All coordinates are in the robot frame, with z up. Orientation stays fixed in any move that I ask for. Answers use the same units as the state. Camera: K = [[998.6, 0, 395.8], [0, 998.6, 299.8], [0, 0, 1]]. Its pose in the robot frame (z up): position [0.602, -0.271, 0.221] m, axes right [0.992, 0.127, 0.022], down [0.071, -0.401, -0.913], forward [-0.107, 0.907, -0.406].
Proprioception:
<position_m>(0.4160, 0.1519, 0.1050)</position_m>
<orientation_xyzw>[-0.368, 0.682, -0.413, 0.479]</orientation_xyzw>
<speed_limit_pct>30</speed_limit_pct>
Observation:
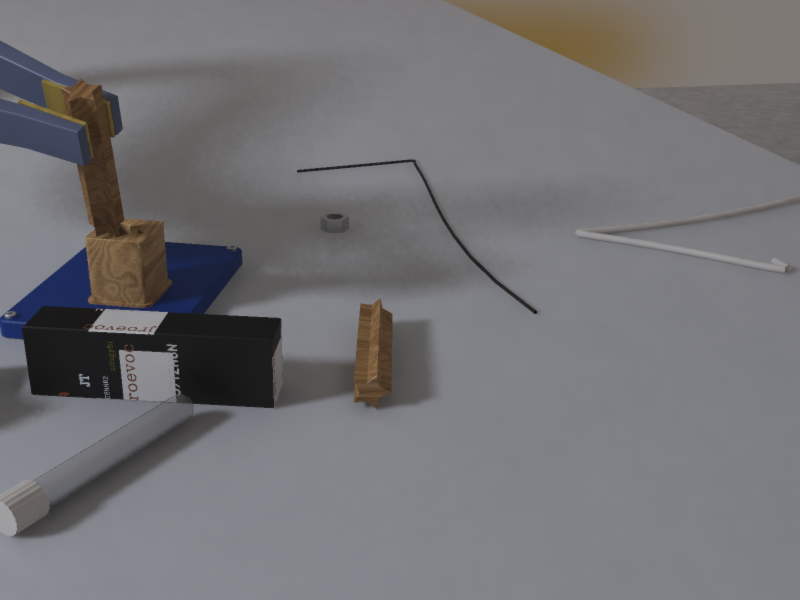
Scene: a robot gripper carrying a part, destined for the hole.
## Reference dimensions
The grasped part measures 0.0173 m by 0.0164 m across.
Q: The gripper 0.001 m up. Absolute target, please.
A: (0.4160, 0.1519, 0.1060)
